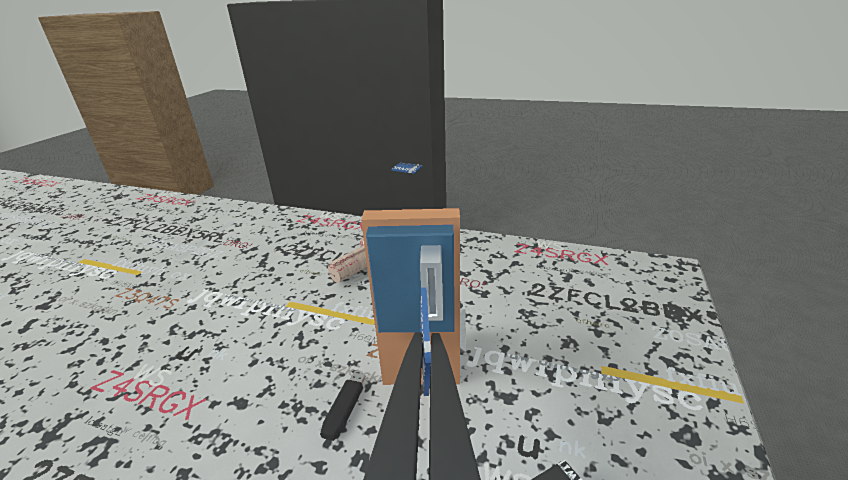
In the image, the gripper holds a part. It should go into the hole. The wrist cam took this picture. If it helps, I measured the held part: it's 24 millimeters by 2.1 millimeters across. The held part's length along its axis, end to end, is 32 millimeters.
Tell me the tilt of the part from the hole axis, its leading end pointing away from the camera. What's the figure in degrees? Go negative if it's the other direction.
-14
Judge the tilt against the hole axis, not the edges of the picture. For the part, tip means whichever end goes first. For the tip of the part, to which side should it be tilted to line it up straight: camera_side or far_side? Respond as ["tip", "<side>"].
["tip", "far_side"]
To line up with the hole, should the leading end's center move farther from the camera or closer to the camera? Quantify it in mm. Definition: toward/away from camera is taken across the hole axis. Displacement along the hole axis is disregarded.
2.5 mm farther
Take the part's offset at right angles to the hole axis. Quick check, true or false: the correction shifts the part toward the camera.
False
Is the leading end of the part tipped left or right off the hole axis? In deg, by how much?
4° left
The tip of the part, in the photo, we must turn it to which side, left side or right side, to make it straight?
right
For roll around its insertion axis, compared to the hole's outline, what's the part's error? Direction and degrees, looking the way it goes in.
Clockwise 4°
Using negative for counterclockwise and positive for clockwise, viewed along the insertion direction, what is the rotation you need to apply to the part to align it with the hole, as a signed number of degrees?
-4°
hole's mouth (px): [431, 292]
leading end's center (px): [423, 306]
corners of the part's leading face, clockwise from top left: [421, 287], [426, 287], [425, 323], [420, 323]
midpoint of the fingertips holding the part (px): [426, 345]
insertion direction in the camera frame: [0.03, -0.51, 0.86]
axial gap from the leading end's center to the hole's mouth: 12.2 mm
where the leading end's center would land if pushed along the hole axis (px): [424, 287]
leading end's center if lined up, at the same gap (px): [431, 311]
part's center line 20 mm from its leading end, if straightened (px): [421, 341]
